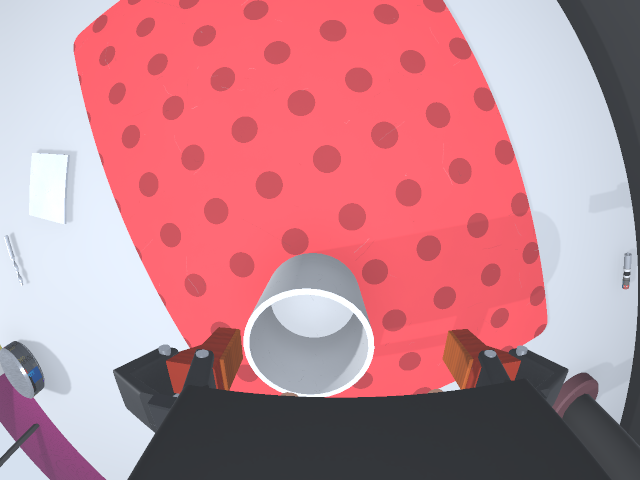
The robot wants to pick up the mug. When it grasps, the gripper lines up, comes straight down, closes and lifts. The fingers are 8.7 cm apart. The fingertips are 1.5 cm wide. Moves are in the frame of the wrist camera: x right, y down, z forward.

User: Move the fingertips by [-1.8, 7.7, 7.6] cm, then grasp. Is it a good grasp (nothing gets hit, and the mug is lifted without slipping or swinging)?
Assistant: Yes.
